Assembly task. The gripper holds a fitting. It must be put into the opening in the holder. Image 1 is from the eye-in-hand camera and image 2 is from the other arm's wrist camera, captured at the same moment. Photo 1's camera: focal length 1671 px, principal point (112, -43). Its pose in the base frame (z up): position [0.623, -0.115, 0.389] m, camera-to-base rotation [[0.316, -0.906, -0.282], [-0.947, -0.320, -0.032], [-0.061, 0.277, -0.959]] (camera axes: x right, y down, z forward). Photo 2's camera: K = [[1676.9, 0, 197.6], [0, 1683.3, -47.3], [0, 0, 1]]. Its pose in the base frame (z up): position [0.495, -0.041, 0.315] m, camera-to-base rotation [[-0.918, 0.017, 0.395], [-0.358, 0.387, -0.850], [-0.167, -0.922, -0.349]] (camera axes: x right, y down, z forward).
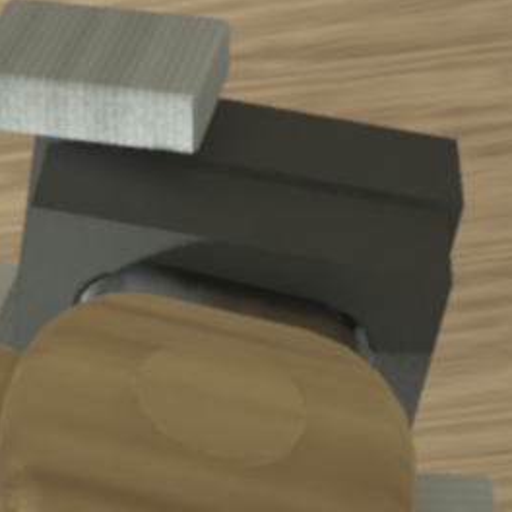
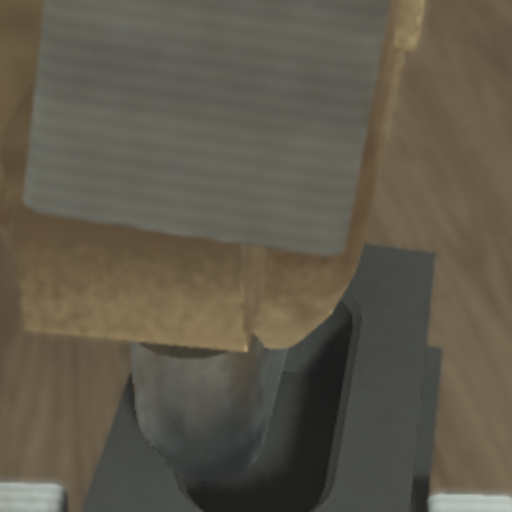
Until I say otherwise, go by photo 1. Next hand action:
Swing the fitting's back end 3° right and 5° away from the camera, pivoting on its tip. Move the fitting 3.5 mm away from the camera. Then push it straight in.
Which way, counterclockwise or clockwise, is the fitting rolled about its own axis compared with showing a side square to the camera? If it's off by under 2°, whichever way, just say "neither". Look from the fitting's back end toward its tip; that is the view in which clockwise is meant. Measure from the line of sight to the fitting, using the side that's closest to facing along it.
clockwise
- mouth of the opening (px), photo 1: (221, 334)
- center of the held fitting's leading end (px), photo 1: (226, 314)
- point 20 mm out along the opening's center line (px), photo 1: (207, 476)
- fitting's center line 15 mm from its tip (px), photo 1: (210, 406)
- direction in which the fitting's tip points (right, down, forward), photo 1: [0.16, -0.38, 0.91]
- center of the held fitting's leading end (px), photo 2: (231, 369)
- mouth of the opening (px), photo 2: (273, 385)
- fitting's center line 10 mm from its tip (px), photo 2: (224, 268)
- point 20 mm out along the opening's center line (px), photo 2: (284, 171)
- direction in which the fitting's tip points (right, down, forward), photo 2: [0.06, 0.89, 0.45]
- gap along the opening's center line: 1.0 mm
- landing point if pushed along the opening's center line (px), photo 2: (230, 379)
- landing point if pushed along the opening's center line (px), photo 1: (227, 307)
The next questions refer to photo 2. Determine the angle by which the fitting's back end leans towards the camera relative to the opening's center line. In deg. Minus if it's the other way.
2
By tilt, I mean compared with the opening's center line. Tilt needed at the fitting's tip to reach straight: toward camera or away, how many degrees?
Toward, 2°
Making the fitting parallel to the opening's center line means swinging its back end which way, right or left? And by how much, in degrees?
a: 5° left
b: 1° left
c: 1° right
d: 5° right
d
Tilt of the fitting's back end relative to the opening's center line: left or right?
left
